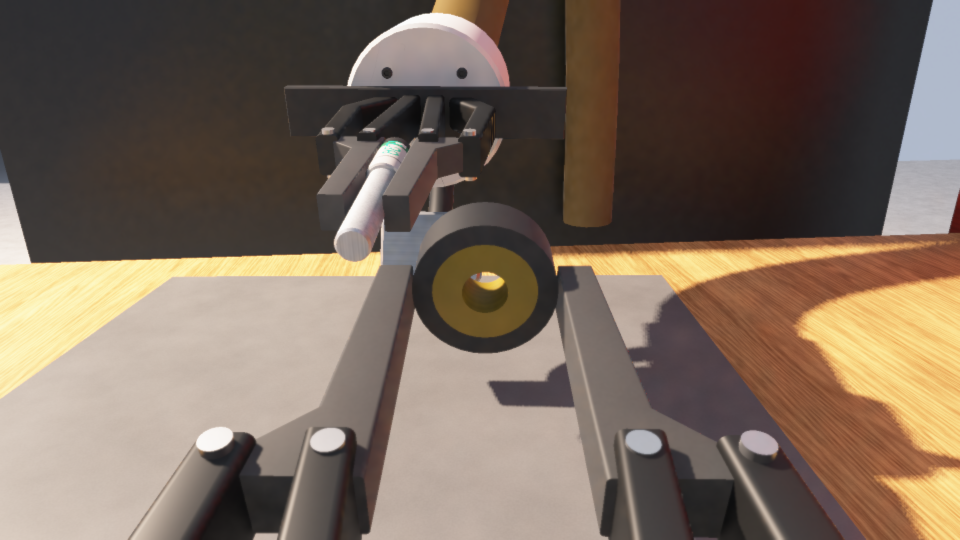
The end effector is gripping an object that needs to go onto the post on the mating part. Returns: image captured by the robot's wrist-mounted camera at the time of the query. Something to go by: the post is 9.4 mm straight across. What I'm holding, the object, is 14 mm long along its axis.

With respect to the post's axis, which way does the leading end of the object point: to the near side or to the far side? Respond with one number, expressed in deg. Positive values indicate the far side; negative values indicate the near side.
-0.3

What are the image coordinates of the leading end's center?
(485, 263)

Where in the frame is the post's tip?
(352, 246)

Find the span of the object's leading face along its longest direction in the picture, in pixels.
134

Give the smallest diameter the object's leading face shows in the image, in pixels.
119

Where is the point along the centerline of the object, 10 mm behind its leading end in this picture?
(485, 284)

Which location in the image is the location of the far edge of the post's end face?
(349, 260)

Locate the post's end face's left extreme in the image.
(336, 242)

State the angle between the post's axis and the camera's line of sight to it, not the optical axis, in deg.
27.4

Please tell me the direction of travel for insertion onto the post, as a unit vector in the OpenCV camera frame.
[0.02, -0.46, 0.89]

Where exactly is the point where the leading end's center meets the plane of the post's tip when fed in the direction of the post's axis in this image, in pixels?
(485, 248)

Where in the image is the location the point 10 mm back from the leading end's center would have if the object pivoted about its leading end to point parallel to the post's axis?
(484, 283)

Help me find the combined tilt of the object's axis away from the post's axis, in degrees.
0.5
